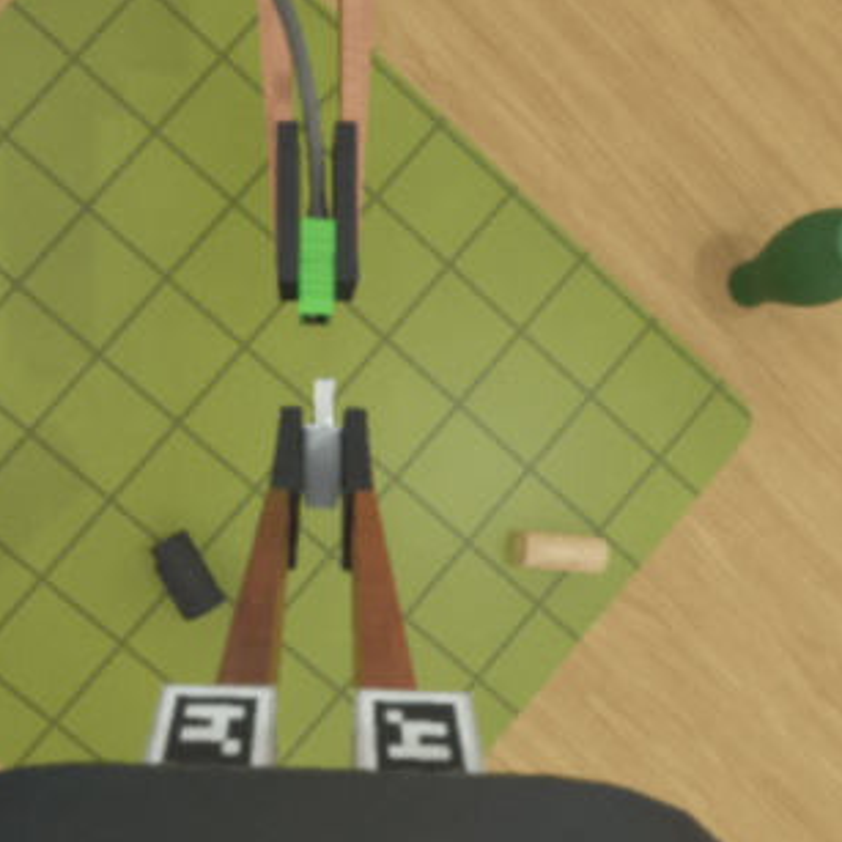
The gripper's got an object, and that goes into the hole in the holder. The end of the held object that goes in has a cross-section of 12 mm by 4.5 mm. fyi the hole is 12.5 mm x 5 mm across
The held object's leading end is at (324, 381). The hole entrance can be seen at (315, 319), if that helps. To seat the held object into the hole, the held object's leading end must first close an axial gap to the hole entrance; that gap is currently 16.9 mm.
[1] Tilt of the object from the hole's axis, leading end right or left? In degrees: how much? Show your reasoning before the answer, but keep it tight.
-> Leading end at (324, 381)
30 mm back along its center line: (321, 496)
If it were straight, that would be at (321, 496)
The difference has a component of 0.0 px right
At about 3.83 px/mm, that's 0.0 / 3.83 = 0.0 mm
Its tail end leans asin(0.0 / 30) = 0° that way
Answer: 0°
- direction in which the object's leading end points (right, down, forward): [0.03, -1.00, -0.03]
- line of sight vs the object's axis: 83°
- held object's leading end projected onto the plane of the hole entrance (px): (326, 316)
